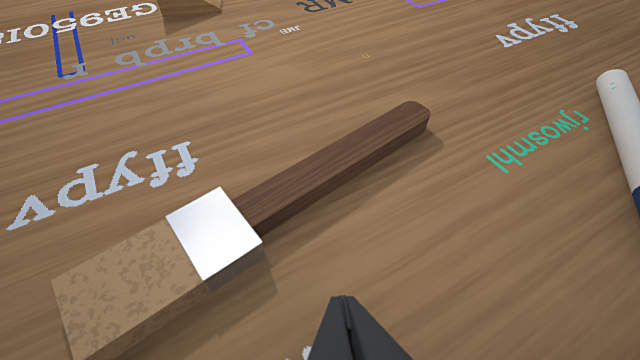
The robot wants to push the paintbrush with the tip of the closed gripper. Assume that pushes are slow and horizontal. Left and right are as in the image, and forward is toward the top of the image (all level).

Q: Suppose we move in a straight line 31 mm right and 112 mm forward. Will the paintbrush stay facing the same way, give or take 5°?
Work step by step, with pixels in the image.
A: The push goes from (342, 314) to (386, 119).
In the image, it goes mostly up.
The center of mass is at (261, 209).
The push's line passes right of the center of mass.
Pushing up, right of the center of mass, turns it counterclockwise.
Answer: No.

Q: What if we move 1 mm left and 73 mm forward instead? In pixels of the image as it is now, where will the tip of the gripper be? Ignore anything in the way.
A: (334, 167)

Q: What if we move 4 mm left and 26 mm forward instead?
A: (329, 250)

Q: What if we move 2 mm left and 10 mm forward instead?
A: (336, 289)
